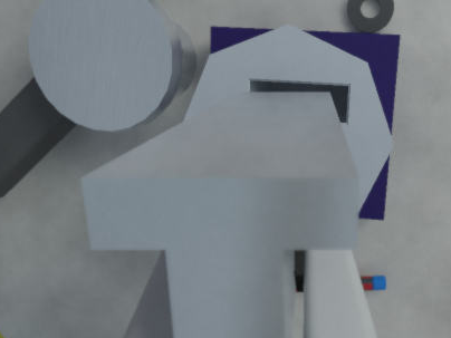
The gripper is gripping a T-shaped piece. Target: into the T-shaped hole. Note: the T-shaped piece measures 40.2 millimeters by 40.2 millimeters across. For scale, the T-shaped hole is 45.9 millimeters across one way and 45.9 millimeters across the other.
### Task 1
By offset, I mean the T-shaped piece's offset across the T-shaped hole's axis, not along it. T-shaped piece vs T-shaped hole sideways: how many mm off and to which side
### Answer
3.8 mm, left

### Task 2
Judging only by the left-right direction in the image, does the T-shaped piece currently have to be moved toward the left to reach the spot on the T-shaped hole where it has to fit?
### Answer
No

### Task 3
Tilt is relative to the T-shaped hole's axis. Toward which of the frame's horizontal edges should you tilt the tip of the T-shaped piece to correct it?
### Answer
Toward the bottom edge

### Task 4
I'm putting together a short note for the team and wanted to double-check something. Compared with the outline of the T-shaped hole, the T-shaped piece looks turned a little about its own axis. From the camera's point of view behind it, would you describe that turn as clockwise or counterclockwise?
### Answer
Counterclockwise

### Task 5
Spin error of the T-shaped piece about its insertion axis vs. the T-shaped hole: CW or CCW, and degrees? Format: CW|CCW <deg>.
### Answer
CCW 2.8

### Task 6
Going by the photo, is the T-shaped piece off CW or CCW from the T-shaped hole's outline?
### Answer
It's off 2.8° CCW.

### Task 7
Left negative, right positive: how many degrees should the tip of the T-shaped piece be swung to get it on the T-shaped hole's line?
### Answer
5.9°

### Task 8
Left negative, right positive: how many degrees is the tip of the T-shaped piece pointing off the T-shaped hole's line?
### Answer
-5.9°

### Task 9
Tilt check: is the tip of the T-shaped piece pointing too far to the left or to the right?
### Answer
left
